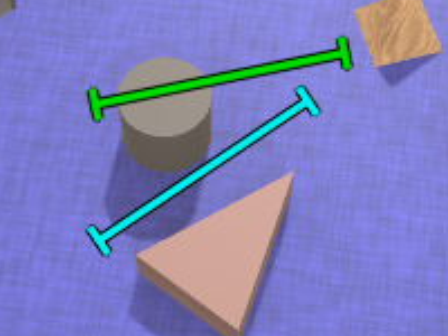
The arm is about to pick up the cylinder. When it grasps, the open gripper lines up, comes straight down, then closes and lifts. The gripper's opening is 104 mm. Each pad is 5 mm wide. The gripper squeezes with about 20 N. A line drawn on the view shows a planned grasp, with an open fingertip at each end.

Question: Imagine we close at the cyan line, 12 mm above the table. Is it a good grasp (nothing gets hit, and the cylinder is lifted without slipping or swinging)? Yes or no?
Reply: No
